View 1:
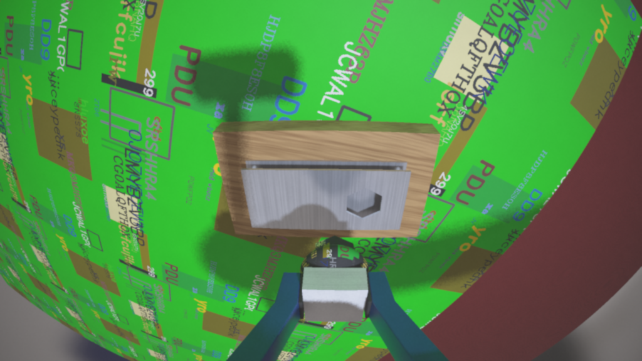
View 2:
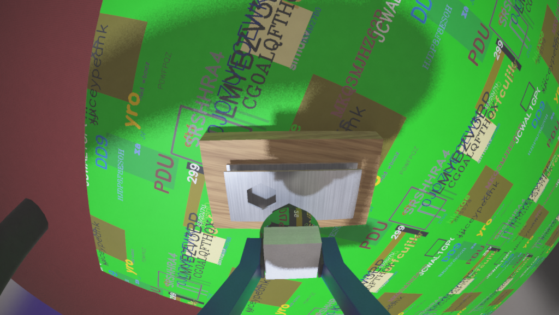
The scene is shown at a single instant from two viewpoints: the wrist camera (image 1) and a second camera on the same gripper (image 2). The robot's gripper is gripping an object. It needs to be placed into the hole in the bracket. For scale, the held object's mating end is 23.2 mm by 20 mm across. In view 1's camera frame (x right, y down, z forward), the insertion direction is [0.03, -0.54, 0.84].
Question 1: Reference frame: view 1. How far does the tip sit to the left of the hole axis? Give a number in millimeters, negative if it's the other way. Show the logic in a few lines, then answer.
Tip at (334, 249), hole at (364, 204)
Gap along the axis ≈ 32.0 mm
Pushed straight in, it lands at (334, 212)
Its miss has a component of 30.6 px to the left
Scale that way ≈ 1.61 px/mm
Offset = 30.6 / 1.61 = 19.0 mm
Answer: 19.0
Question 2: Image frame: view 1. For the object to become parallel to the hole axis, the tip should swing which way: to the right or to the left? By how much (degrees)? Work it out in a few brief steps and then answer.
Tip at (334, 249)
30 mm back along its center line: (334, 295)
If it were straight, that would be at (334, 295)
The difference has a component of 0.0 px to the left
At about 2.14 px/mm, that's 0.0 / 2.14 = 0.0 mm
Its back end leans asin(0.0 / 30) = 0° that way
Answer: 0°
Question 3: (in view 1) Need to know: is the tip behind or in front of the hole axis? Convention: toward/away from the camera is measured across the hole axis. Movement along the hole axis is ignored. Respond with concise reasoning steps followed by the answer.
View 1: tip at (334, 249), hole at (364, 204)
View 2: tip at (288, 217), hole at (261, 197)
Let g be the gap along the axis, d the offset away from view 1's camera, and s the offset to the right in view 1
s ≈ -19.0 mm
In view 1 it looks 22.1 mm out along the axis: 0.62 g + 0.78 d + 0.07 s = 22.1
In view 2 it looks 11.5 mm out along the axis: 0.58 g - 0.8 d + 0.17 s = 11.5
Solving: g = 31.9 mm, d = 4.7 mm
Answer: behind
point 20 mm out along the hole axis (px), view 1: (367, 226)
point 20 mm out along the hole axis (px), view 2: (260, 214)
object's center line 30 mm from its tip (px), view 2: (291, 253)
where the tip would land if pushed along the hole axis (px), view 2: (286, 189)
